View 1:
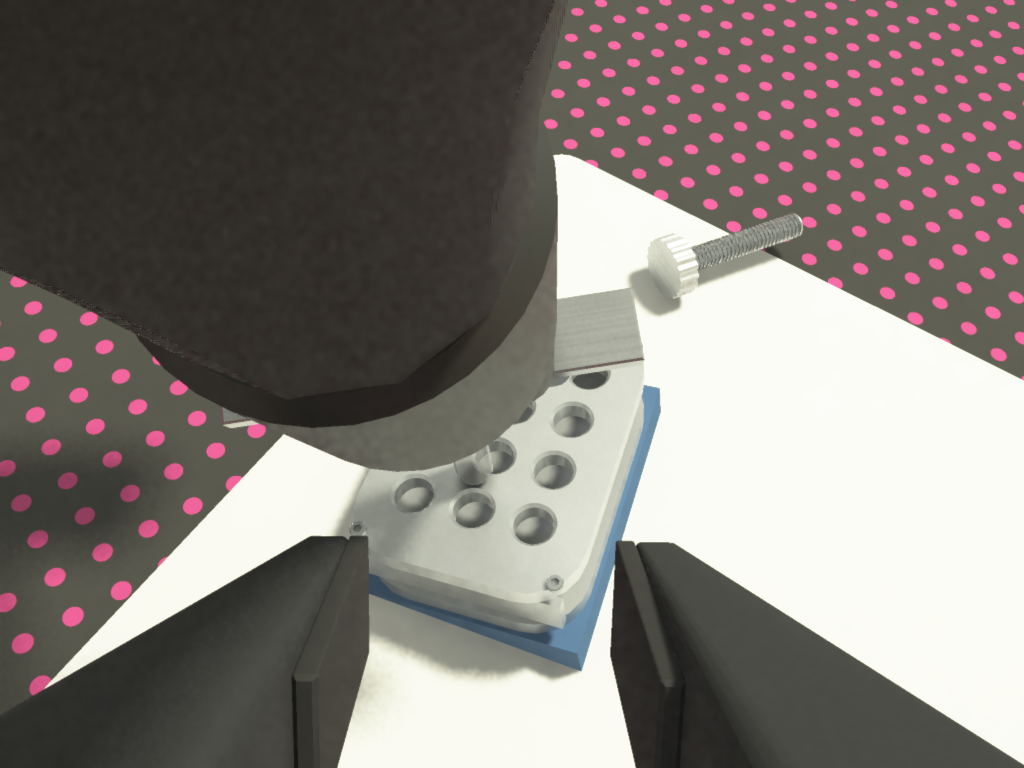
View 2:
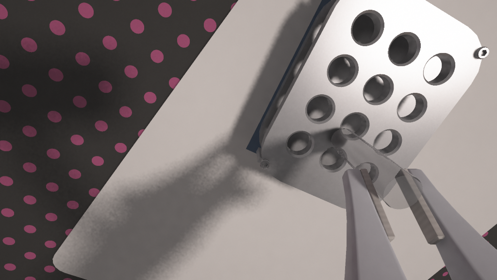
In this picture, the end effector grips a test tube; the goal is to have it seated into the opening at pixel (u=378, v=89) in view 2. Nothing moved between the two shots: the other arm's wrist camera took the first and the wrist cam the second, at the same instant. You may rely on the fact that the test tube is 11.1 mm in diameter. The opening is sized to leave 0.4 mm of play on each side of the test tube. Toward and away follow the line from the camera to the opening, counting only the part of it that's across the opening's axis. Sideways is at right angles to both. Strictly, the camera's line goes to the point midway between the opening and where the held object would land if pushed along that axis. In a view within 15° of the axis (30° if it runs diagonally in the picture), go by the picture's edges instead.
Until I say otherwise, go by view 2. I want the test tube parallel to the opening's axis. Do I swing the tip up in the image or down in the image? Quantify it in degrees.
0°
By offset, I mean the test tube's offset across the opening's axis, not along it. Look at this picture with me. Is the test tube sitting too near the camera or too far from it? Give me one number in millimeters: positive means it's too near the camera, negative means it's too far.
+3 mm
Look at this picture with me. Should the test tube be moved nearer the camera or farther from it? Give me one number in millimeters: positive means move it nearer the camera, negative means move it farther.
-3 mm
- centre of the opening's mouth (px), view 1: [514, 406]
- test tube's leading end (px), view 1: [474, 470]
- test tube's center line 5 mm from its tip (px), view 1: [472, 461]
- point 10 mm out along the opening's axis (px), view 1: [510, 387]
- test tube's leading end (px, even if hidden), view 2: [342, 139]
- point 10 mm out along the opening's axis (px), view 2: [390, 93]
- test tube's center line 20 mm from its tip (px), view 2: [360, 155]
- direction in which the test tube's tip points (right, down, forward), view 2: [-0.01, -0.33, 0.94]
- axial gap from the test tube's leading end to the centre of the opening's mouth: 0.002 m
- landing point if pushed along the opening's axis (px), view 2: [340, 137]
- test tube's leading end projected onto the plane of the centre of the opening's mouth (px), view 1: [475, 474]
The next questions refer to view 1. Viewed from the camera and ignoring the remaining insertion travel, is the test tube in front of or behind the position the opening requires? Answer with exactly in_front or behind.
in_front
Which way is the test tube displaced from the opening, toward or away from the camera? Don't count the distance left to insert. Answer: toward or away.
toward
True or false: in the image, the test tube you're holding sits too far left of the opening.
True
